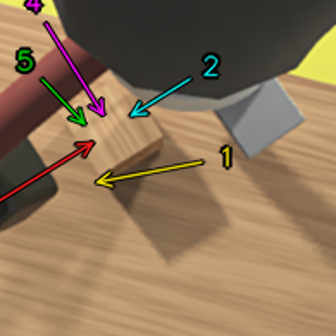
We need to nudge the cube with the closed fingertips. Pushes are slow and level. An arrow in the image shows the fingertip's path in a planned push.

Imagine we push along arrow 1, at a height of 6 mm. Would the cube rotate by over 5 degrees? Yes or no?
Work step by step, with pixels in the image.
The push goes from [202, 162] to [97, 182].
In the image, it goes mostly left.
The center of mass is at [113, 130].
The push's line passes below the center of mass.
Pushing left, below the center of mass, turns it clockwise.
Answer: Yes
